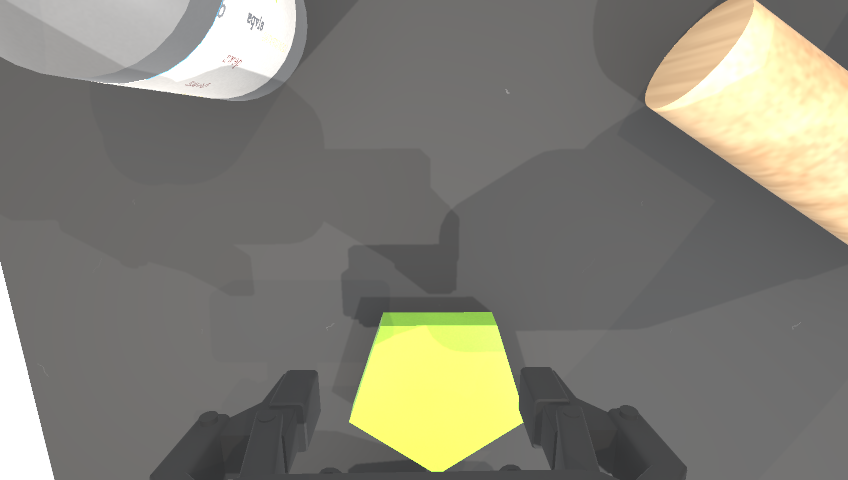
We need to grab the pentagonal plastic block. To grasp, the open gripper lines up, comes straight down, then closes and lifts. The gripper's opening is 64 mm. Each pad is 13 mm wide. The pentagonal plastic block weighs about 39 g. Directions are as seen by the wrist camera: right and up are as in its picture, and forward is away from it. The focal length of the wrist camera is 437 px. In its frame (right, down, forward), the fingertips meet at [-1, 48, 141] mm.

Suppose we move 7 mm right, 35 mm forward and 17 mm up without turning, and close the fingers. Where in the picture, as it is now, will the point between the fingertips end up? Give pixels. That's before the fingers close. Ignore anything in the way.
[438, 317]

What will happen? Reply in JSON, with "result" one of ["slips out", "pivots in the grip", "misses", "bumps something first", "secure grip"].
{"result": "secure grip"}

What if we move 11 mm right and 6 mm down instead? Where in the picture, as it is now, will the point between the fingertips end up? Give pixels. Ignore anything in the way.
[453, 409]
